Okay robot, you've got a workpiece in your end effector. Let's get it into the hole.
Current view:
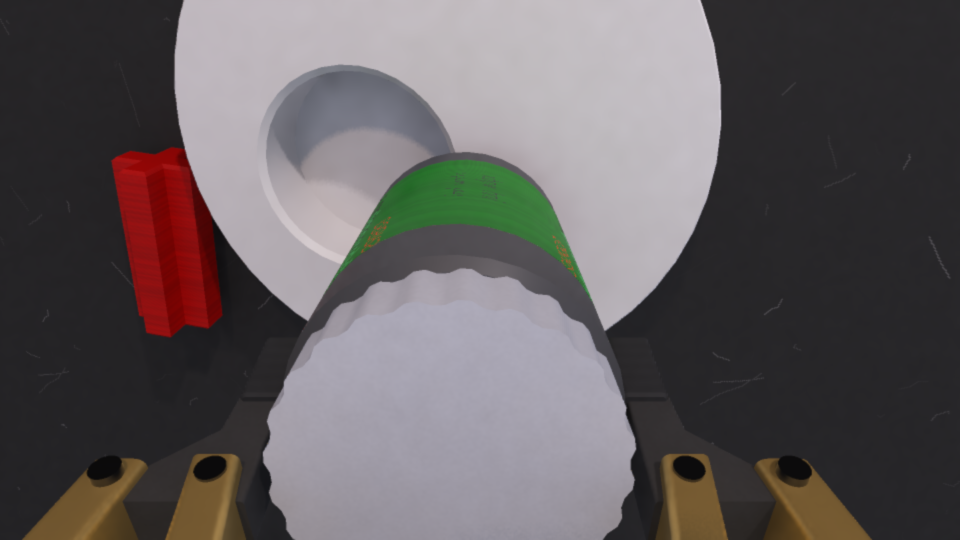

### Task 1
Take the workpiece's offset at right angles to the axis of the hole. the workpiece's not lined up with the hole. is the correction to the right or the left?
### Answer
to the left

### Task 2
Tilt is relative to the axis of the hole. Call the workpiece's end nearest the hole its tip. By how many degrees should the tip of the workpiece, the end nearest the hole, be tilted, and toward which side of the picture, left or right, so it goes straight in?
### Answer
10° to the right

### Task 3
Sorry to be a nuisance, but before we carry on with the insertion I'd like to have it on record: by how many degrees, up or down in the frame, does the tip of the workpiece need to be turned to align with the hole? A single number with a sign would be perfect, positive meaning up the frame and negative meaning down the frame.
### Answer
+6°

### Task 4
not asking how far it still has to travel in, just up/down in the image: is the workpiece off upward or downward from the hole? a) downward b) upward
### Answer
a

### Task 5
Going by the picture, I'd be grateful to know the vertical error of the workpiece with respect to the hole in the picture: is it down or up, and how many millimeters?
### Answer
Down, 17.2 mm

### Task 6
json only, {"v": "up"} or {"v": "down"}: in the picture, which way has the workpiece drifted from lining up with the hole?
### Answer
{"v": "down"}
